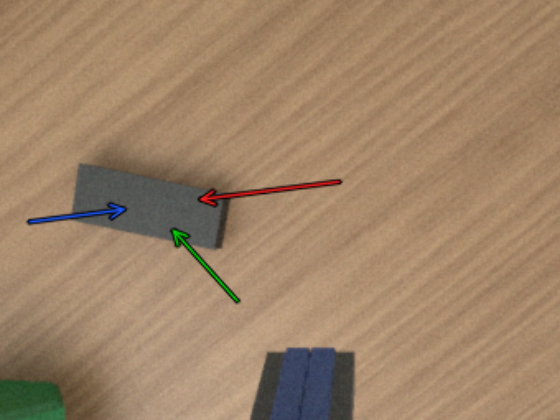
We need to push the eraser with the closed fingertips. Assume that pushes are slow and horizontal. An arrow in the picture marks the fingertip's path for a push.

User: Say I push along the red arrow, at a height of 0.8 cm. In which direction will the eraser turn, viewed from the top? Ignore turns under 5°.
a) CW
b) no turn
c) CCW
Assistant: b
